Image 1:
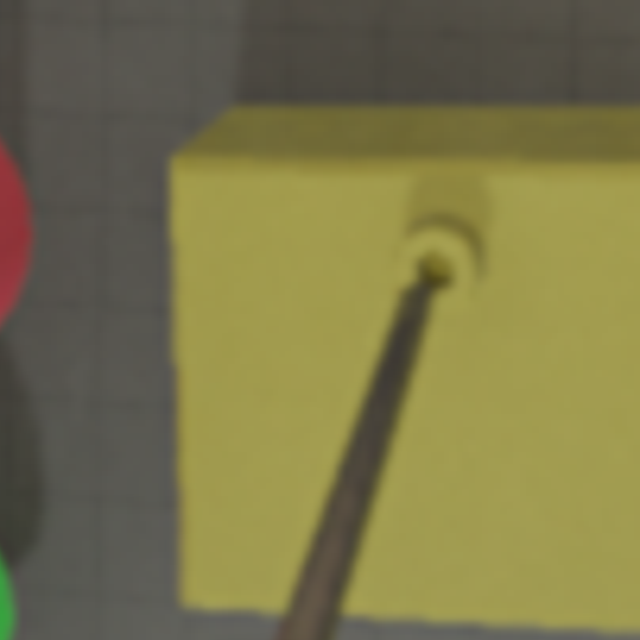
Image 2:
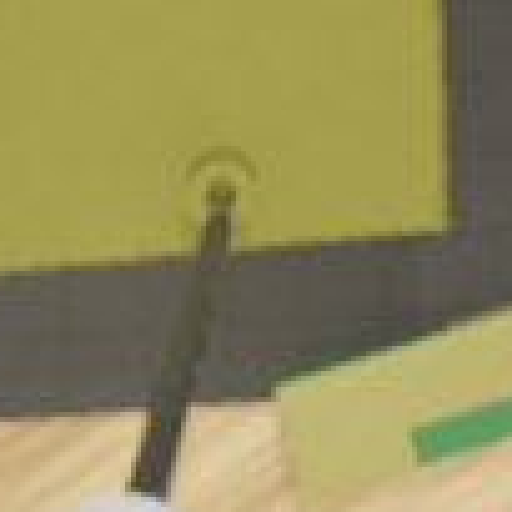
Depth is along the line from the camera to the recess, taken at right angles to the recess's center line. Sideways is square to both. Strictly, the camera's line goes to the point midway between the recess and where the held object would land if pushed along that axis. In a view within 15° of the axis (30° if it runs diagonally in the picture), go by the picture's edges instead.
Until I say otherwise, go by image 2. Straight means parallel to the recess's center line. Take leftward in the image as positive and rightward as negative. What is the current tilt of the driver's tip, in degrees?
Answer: -5.3°
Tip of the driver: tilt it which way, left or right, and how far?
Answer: 5.3° to the left
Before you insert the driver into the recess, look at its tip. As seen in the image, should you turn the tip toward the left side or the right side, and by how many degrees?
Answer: The left side, 5.3 degrees
